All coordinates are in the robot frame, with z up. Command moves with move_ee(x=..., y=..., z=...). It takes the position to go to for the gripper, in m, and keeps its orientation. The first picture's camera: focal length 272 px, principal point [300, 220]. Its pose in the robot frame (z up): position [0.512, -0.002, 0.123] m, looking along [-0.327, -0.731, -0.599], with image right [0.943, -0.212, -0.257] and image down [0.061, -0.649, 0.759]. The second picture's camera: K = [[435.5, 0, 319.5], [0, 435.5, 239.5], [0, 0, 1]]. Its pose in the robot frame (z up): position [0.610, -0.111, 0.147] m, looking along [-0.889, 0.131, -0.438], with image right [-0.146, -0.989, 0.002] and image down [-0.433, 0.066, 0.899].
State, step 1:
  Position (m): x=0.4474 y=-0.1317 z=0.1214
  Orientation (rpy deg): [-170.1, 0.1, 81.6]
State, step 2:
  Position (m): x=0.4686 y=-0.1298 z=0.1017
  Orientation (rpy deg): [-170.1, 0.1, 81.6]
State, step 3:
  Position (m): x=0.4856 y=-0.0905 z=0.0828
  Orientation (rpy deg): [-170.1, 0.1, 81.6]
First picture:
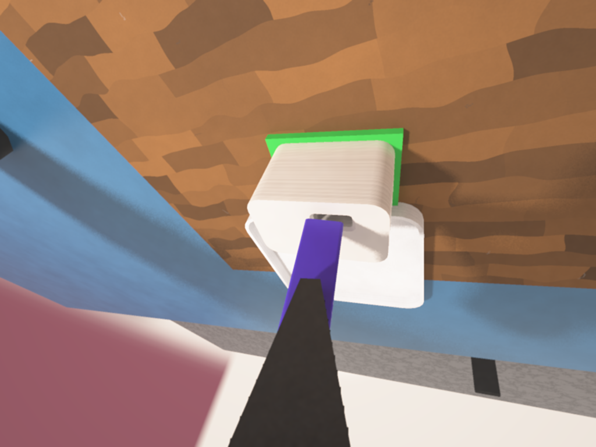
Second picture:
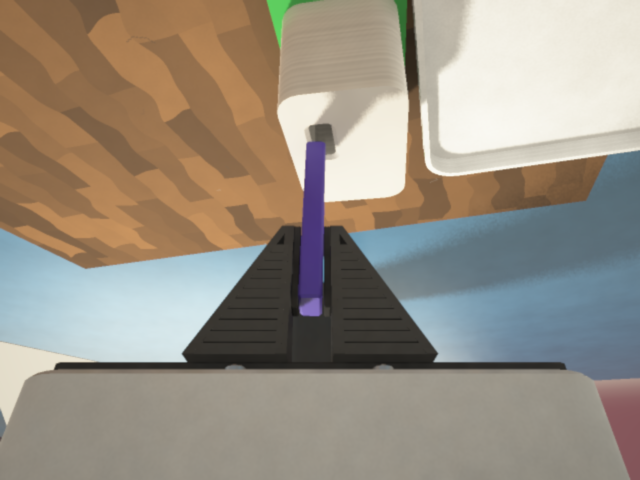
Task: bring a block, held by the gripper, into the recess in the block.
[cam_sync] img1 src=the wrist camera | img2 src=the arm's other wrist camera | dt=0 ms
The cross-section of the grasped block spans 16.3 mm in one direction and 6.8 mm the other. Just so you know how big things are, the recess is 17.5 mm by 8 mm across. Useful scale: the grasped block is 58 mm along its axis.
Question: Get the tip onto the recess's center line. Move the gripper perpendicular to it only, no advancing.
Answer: move_ee(x=0.4881, y=-0.0933, z=0.0828)
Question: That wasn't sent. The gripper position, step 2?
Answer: x=0.4686 y=-0.1298 z=0.1017
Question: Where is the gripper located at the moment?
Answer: x=0.4856 y=-0.0905 z=0.0828
